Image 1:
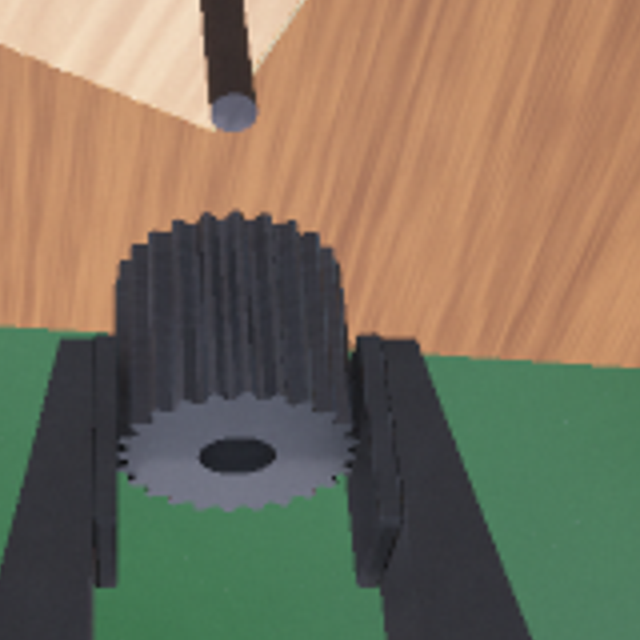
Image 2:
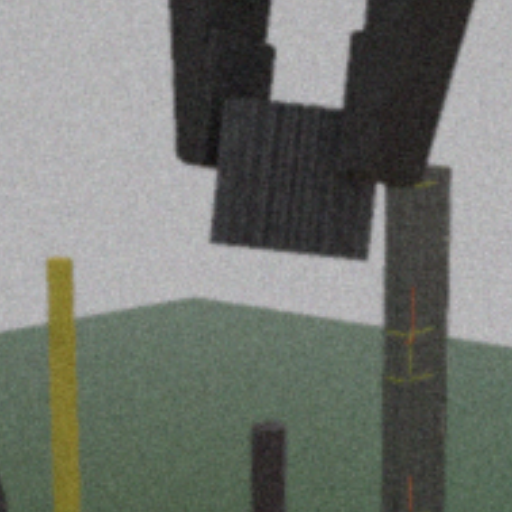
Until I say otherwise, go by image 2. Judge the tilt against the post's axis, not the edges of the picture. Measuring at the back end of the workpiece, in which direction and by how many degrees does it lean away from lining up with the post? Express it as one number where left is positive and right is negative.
-6°
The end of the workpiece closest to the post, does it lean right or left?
It leans left.
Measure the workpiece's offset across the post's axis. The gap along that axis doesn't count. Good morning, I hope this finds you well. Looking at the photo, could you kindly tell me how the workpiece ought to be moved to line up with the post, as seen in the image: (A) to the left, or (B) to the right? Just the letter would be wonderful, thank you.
A
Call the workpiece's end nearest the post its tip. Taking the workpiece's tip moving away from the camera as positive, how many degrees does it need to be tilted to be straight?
8°
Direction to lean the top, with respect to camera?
Toward the camera.
